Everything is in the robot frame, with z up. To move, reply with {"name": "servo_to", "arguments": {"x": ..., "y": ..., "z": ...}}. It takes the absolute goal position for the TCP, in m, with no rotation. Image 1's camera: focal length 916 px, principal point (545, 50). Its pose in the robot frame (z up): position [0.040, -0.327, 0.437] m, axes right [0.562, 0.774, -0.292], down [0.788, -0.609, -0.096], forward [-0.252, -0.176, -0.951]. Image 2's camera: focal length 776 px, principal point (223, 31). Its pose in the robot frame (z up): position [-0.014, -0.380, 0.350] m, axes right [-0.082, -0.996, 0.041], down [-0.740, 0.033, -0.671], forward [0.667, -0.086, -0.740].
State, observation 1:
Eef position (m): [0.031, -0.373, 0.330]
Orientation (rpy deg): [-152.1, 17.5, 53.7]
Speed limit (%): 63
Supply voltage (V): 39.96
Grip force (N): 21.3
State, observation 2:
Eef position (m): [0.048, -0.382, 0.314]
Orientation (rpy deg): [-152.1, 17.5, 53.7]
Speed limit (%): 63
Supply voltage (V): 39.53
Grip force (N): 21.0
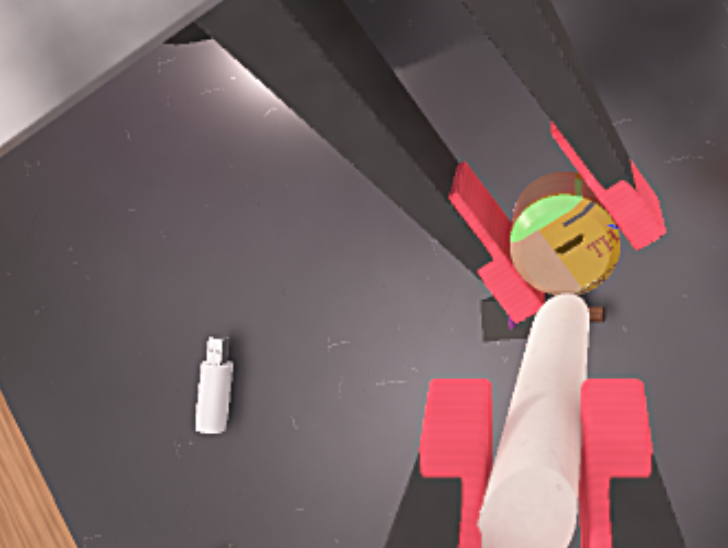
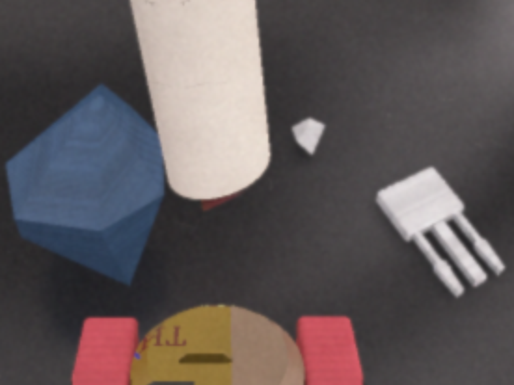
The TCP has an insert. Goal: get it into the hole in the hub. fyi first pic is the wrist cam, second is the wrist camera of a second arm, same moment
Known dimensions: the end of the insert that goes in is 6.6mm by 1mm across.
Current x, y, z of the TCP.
[0.048, -0.382, 0.314]
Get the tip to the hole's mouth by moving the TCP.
{"name": "servo_to", "arguments": {"x": 0.036, "y": -0.379, "z": 0.291}}
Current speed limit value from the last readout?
63%
